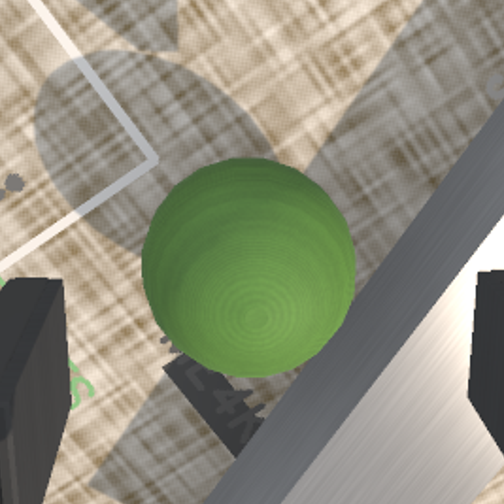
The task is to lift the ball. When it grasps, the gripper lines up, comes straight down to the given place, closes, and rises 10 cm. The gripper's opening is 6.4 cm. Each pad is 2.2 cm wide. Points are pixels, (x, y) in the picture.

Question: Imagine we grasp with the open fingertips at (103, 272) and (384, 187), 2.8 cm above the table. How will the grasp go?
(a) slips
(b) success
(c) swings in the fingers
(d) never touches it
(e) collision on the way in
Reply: b
